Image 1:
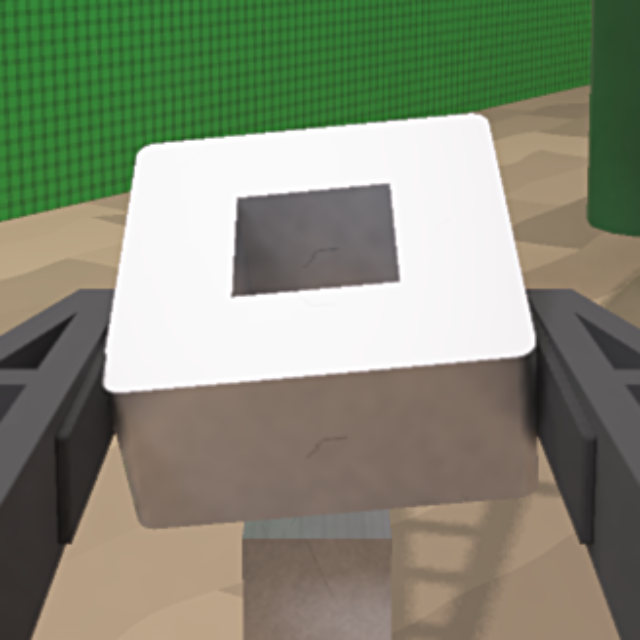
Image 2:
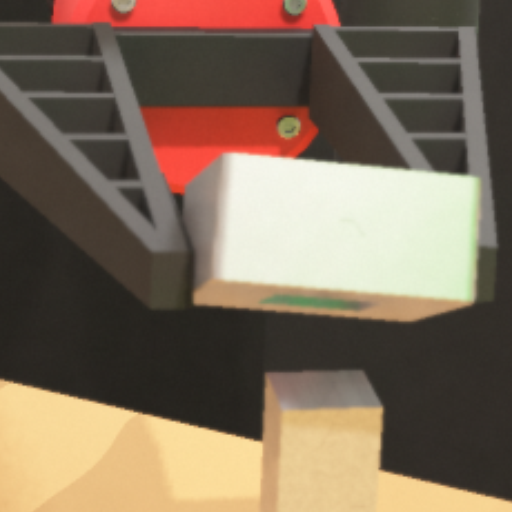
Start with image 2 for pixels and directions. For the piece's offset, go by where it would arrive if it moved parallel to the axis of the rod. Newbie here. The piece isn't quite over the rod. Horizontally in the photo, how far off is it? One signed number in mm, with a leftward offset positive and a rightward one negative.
+1.3 mm

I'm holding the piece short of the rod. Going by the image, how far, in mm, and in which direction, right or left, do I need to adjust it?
1.3 mm, right

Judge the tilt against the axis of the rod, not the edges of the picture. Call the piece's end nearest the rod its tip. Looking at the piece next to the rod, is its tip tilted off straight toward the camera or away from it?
Its tip is tilted off toward the camera.

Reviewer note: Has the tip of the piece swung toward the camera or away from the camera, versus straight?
The tip has swung 25° toward the camera.

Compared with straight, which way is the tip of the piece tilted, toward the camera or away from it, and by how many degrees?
Toward the camera, 25°

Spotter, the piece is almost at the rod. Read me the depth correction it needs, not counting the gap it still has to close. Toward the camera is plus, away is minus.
-1.3 mm

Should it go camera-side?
No.
